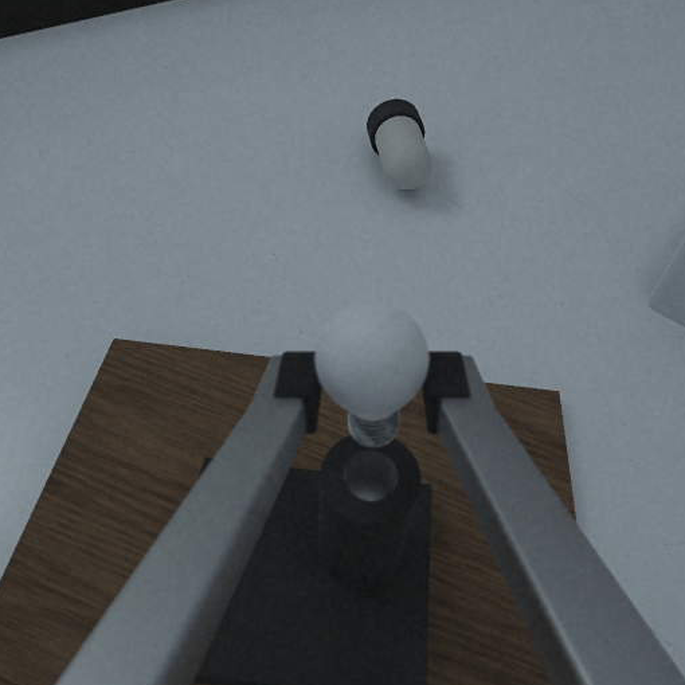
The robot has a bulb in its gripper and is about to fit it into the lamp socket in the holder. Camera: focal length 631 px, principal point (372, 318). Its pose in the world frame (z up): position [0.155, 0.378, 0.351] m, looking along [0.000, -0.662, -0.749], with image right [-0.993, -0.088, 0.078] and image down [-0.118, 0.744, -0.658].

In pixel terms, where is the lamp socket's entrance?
(370, 475)
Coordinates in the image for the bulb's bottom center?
(373, 426)
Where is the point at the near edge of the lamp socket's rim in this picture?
(367, 500)
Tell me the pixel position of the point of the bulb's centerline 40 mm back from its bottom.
(371, 331)
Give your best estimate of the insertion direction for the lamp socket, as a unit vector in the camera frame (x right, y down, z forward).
[-0.08, 0.66, 0.75]
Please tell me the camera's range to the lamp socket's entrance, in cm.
18.5 cm
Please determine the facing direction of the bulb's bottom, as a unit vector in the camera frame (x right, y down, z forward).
[0.02, 0.65, 0.76]
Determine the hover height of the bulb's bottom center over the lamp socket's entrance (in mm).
16.9 mm
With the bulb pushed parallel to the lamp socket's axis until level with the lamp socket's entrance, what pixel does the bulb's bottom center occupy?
(369, 456)
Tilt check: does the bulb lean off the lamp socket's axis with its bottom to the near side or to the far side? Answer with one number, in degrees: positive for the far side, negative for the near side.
1.2
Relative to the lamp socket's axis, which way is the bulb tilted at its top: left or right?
Left
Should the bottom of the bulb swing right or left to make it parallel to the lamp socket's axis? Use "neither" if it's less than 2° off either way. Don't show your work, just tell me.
Left
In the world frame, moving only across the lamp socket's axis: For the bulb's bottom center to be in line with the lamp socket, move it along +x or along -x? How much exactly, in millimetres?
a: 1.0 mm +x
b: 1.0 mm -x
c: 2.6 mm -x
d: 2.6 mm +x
b
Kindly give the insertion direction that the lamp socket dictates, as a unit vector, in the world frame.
[0.00, 0.00, -1.00]
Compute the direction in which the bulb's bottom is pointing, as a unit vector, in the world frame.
[-0.09, -0.02, -1.00]
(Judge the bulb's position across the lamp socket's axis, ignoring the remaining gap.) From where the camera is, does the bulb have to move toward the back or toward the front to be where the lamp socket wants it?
front
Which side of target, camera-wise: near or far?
Far.
